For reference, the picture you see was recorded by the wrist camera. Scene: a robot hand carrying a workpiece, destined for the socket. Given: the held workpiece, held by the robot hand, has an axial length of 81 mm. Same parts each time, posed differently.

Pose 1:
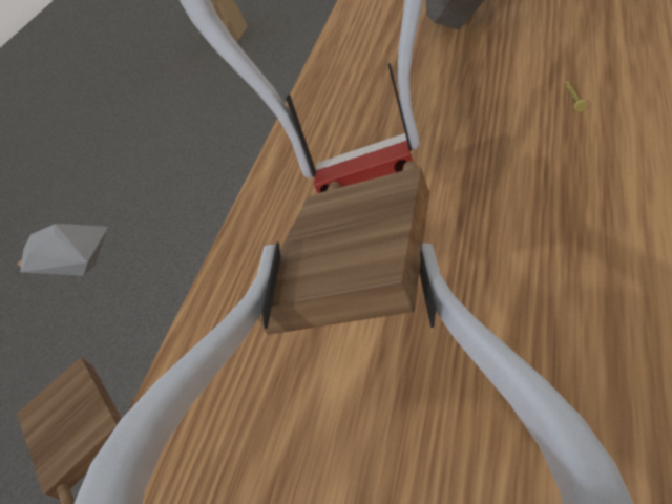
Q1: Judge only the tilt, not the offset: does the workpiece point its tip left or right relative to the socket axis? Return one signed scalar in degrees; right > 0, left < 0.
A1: 9

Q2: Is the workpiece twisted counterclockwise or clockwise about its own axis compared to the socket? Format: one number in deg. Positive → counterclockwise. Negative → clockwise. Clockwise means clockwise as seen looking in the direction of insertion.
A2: 1

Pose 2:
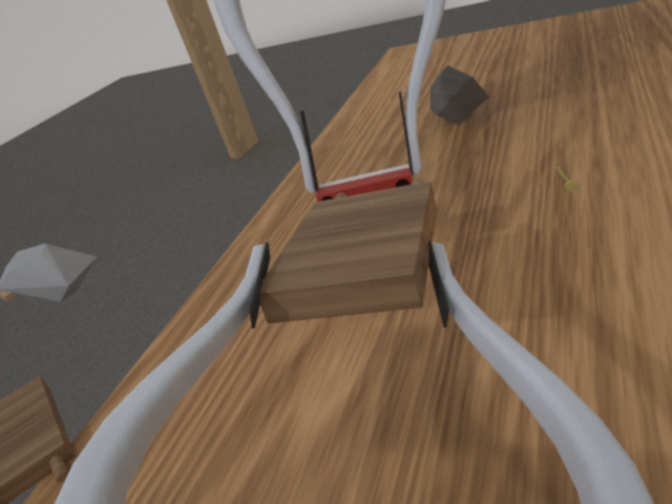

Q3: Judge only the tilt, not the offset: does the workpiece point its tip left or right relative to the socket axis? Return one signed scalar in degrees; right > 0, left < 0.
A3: 9

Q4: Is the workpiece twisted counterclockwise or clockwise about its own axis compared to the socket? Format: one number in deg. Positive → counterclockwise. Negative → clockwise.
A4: 1

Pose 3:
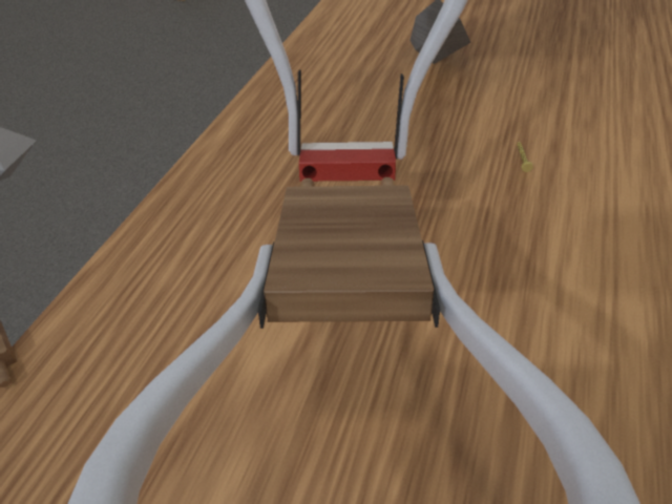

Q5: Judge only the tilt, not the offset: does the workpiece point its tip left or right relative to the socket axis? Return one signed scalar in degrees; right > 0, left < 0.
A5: 0

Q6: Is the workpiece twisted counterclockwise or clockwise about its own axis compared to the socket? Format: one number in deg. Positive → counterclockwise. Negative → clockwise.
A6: 0

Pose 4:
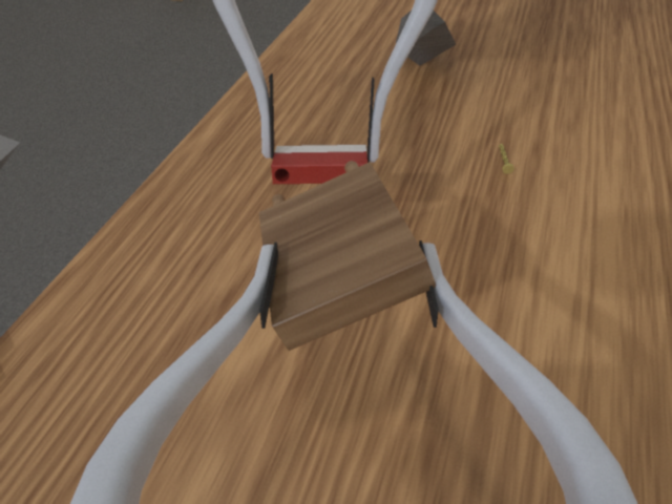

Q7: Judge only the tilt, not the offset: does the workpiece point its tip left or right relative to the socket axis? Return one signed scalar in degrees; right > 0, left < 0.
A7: -11

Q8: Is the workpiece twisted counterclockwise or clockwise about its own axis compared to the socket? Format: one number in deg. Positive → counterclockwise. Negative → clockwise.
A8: 21

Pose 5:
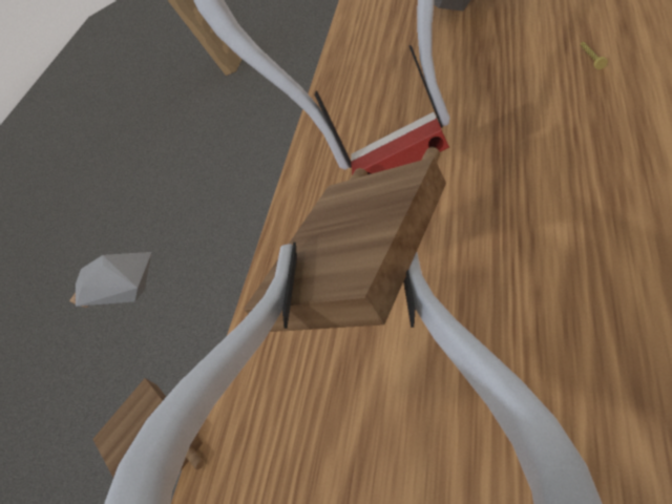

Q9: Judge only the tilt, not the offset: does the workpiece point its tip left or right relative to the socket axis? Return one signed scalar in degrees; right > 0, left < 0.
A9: 24

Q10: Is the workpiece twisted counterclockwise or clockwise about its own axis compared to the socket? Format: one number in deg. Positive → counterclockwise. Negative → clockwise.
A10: 0

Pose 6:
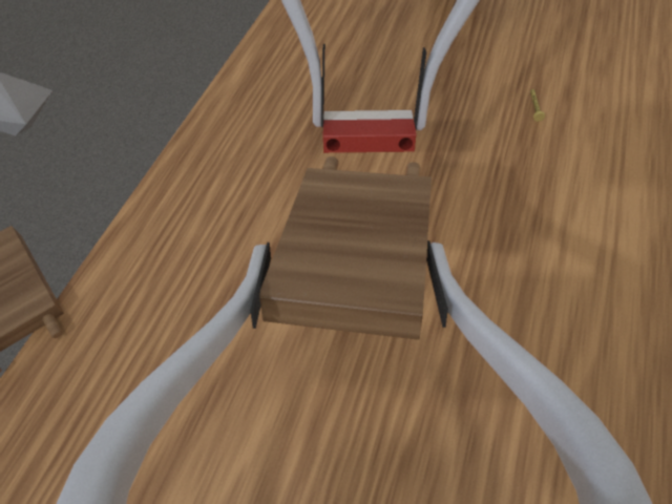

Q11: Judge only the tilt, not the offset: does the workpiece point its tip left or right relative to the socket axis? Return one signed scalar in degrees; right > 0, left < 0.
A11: 9

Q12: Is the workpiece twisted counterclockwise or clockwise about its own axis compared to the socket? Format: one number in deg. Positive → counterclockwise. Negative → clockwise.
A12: 0
